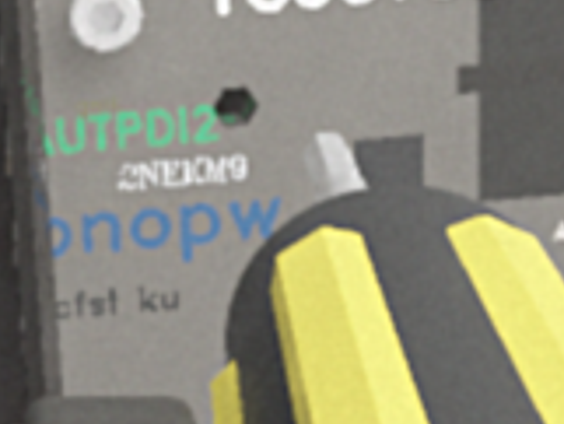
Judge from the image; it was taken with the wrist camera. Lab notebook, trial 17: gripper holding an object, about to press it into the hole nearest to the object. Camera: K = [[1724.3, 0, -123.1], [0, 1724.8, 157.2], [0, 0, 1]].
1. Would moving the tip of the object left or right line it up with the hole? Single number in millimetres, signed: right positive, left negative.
-3
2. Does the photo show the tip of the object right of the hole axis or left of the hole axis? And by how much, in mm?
right, 3 mm
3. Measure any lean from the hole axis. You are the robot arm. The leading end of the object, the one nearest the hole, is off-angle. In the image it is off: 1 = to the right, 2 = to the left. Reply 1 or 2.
1
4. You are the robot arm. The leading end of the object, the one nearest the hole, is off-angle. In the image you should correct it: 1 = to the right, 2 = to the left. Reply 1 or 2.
2
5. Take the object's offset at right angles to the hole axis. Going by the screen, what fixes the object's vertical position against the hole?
Bring it lower
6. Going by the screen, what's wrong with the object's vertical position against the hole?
It's high
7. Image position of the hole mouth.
[235, 107]
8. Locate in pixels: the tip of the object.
[325, 152]
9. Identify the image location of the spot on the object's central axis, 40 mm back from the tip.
[401, 365]
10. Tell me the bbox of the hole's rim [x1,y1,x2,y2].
[213, 86, 257, 127]
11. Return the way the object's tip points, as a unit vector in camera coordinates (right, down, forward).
[0.15, -0.28, 0.95]
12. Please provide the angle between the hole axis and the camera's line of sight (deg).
18 deg
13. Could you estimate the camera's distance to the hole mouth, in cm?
15.0 cm
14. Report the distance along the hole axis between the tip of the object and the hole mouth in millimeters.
18 mm
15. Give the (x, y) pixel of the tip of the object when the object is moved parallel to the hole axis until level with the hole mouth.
[272, 94]
